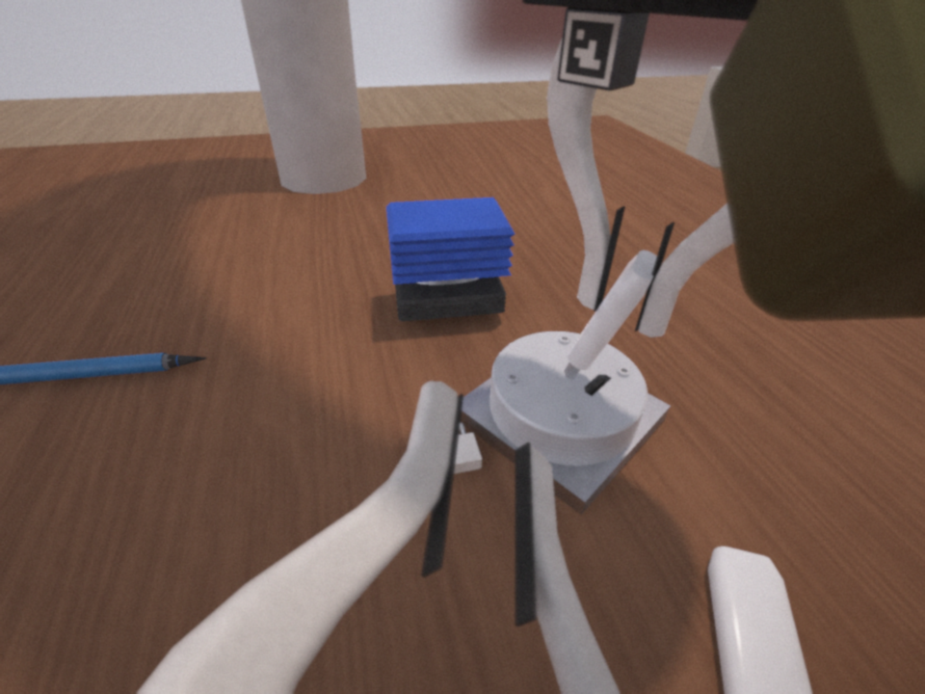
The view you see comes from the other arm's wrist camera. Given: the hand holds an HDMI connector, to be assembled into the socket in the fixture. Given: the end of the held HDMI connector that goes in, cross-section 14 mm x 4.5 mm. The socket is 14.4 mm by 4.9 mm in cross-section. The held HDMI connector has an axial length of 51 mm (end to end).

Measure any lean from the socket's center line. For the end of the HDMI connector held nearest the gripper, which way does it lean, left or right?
right
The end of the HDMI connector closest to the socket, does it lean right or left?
It leans left.
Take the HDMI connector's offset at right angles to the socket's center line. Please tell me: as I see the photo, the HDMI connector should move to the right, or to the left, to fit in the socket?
To the right
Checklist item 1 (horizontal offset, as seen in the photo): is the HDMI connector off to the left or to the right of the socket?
Left
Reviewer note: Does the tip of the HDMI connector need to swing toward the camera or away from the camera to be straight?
The tip needs to swing 2.9° toward the camera.
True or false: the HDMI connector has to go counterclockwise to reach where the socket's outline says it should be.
False.
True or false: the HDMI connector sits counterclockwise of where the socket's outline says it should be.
True.
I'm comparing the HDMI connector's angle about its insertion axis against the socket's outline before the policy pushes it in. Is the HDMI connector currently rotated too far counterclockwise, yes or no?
Yes.
